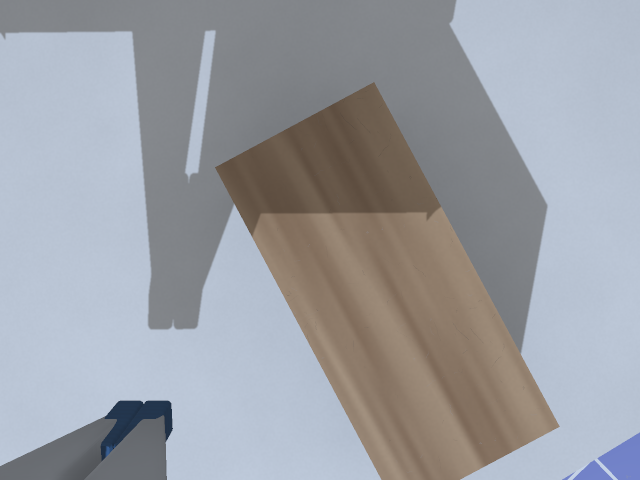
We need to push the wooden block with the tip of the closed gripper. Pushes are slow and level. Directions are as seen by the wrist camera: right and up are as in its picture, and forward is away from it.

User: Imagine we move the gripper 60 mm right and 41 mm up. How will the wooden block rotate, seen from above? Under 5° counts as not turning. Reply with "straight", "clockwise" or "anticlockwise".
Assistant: clockwise
